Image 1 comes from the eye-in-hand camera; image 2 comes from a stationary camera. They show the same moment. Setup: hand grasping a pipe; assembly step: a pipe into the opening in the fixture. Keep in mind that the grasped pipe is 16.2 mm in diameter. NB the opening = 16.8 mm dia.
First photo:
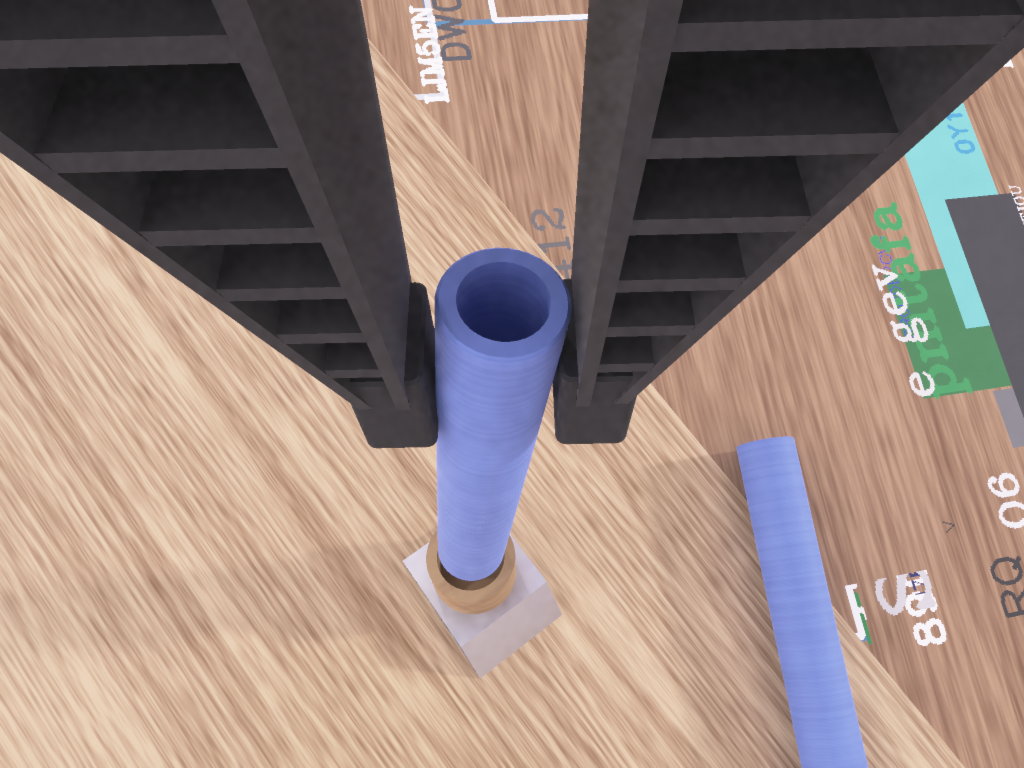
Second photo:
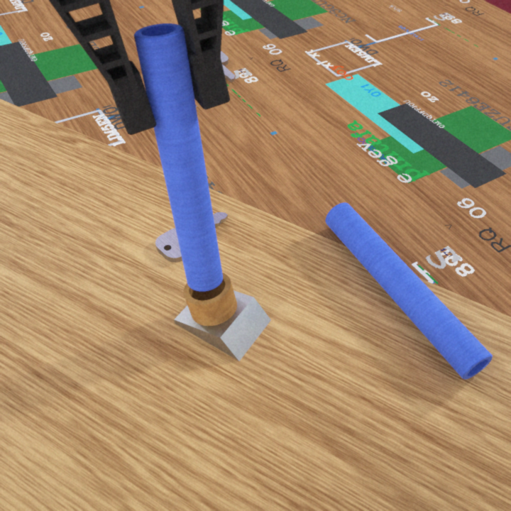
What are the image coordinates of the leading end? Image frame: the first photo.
(471, 547)

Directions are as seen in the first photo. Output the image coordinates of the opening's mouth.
(470, 556)

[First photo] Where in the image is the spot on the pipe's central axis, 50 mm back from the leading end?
(480, 475)

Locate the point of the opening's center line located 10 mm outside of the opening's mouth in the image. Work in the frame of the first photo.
(467, 544)

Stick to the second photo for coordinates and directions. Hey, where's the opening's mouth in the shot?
(207, 287)

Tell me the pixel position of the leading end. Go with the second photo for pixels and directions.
(205, 279)

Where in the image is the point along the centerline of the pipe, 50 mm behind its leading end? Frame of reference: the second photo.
(187, 183)

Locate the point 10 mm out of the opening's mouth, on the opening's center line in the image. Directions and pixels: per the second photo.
(201, 270)

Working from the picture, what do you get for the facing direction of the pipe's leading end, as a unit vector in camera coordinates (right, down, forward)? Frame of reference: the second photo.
[0.08, 0.78, 0.63]

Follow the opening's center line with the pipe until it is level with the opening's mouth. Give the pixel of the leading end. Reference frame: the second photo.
(207, 285)

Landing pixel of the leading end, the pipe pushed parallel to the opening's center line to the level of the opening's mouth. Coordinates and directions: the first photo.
(472, 552)

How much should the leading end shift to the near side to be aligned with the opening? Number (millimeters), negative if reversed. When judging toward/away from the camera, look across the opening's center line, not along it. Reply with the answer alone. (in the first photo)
1

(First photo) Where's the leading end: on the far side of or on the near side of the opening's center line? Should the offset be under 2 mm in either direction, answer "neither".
neither

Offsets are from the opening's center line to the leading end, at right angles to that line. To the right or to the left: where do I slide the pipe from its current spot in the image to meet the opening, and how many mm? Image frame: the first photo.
To the left, 1 mm

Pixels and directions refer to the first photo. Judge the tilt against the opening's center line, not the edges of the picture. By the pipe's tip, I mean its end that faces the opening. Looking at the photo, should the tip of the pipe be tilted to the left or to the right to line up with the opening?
To the right.

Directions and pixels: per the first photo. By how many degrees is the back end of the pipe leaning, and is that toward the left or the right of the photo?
5°, toward the right.

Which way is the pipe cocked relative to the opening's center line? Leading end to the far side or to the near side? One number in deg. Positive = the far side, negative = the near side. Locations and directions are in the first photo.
3

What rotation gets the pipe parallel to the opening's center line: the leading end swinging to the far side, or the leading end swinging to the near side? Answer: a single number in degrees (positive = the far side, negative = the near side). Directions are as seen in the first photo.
-3

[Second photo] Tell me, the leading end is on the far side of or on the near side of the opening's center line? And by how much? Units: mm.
far side, 1 mm

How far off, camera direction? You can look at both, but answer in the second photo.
1 mm too far from the camera.
